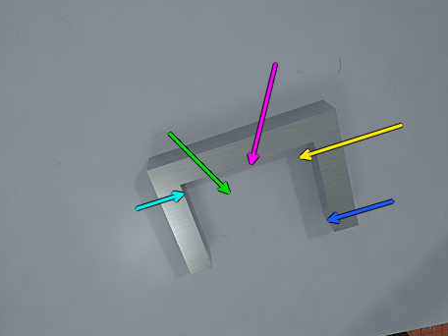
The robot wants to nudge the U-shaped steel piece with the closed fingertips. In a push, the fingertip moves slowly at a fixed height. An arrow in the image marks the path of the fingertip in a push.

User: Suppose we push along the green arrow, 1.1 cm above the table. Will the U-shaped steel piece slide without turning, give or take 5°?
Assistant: No
